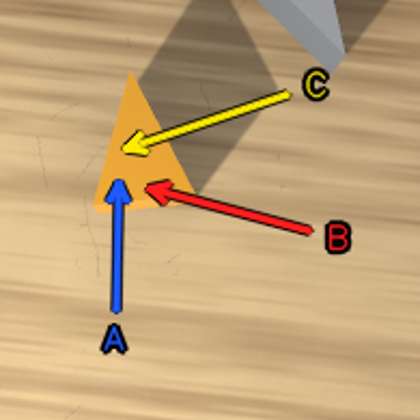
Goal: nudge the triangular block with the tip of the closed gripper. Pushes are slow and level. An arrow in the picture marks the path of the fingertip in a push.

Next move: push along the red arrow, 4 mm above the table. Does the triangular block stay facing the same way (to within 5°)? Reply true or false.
false
